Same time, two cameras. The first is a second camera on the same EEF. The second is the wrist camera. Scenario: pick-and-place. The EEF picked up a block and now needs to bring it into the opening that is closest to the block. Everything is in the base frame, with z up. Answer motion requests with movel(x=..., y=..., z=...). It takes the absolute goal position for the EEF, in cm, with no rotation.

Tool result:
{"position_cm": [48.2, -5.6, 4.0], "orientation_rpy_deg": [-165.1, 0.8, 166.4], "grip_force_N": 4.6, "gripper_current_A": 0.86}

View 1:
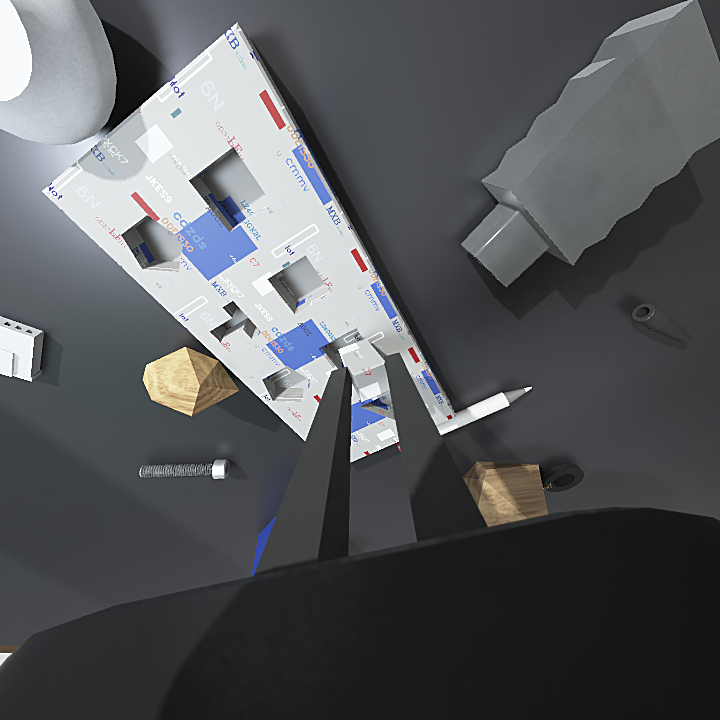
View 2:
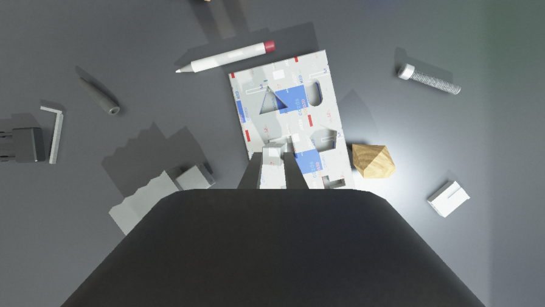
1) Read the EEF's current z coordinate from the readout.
4.0 cm

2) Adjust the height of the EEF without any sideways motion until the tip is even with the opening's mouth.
movel(x=48.2, y=-5.6, z=3.5)
